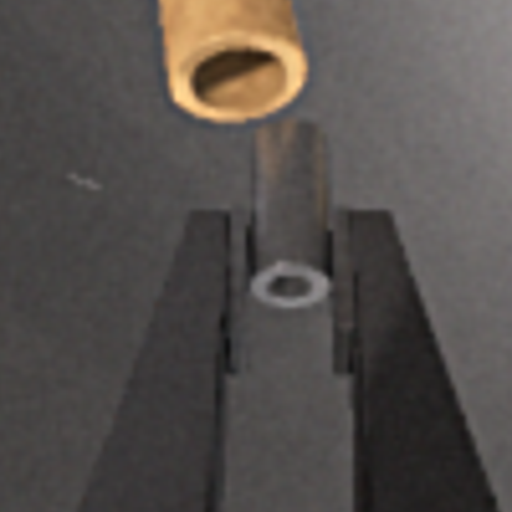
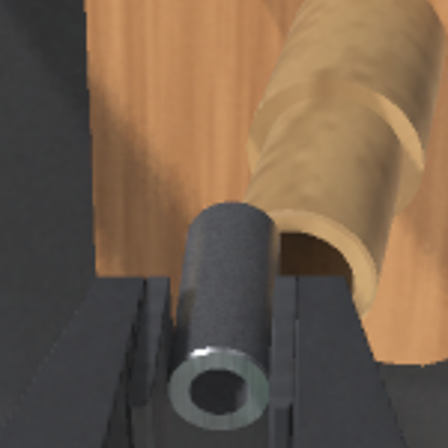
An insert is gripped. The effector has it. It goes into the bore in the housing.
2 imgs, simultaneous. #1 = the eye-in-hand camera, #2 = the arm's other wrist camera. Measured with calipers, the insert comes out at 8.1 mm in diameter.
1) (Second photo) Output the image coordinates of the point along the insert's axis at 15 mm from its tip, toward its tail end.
[222, 356]
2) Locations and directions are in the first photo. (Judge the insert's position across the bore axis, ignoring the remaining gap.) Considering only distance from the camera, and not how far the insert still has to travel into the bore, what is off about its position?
It is too far from the camera
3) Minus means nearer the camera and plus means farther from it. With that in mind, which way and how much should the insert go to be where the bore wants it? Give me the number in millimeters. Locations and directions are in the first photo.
-7 mm
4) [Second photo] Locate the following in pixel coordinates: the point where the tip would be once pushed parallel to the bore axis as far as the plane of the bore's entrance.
[244, 212]
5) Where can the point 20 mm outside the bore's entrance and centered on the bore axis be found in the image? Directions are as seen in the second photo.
[251, 432]
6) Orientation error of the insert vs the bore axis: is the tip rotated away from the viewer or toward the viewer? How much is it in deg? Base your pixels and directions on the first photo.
Away, 2 deg
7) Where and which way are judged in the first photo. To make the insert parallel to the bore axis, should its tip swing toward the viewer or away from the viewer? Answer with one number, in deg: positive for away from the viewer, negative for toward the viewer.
-2
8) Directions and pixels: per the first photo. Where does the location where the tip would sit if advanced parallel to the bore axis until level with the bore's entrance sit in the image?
[284, 113]
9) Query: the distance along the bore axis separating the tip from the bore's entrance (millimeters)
4 mm
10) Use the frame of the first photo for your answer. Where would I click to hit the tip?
[290, 142]
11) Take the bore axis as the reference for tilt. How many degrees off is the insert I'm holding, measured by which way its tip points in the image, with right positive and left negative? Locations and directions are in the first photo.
9°
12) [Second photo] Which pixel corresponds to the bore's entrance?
[298, 278]
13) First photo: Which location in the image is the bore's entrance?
[238, 80]
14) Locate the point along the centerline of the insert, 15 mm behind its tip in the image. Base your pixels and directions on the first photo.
[290, 255]
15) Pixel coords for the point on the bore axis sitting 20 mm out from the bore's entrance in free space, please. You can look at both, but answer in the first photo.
[266, 231]
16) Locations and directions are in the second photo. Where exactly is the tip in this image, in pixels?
[233, 240]
